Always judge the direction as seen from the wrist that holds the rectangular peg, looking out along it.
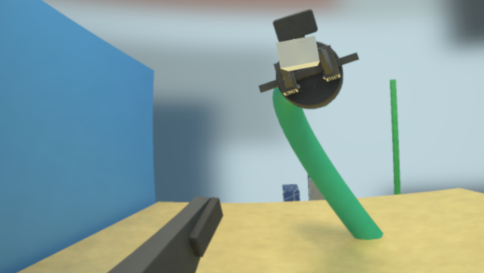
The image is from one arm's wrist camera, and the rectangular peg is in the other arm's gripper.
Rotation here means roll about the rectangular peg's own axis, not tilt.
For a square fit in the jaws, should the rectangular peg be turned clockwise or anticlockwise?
clockwise

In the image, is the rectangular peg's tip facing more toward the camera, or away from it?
toward

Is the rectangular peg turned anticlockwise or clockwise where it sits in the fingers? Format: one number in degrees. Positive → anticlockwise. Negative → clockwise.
8
